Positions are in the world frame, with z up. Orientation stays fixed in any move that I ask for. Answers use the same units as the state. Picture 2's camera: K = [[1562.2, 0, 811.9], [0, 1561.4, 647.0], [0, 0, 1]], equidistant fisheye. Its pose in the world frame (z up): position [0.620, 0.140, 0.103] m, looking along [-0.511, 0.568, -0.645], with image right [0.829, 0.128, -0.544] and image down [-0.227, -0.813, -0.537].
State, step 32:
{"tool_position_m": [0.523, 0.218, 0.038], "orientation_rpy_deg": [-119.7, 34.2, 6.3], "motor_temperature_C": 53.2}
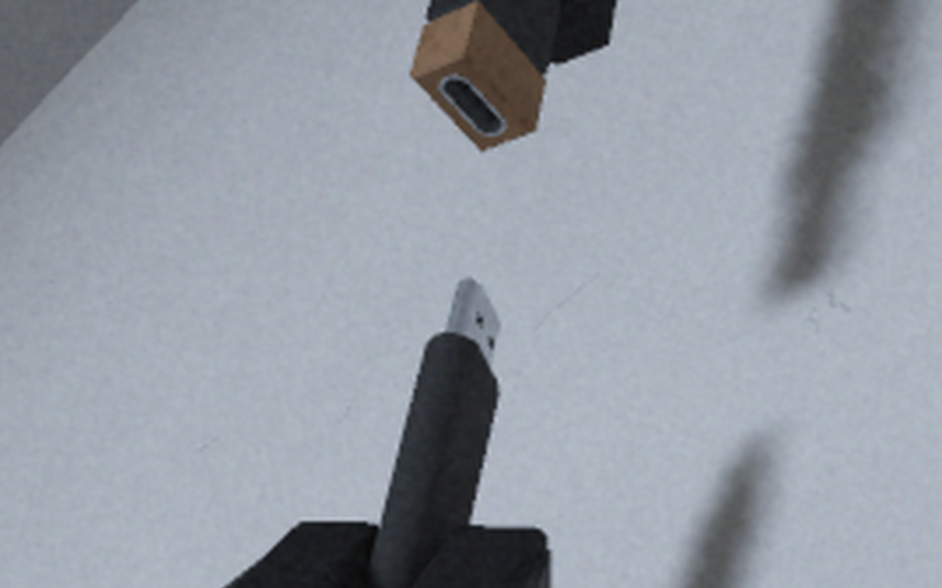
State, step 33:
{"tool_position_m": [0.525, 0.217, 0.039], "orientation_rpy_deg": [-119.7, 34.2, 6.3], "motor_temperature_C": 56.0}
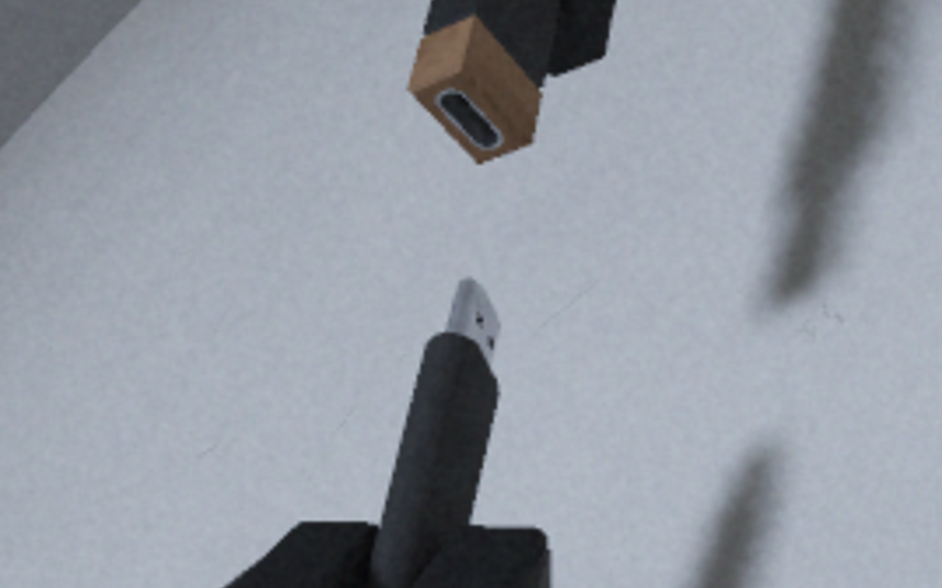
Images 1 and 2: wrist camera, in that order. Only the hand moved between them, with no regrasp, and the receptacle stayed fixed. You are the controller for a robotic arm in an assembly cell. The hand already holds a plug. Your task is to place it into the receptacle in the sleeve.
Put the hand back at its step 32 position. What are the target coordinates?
[0.523, 0.218, 0.038]
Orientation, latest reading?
[-119.7, 34.2, 6.3]
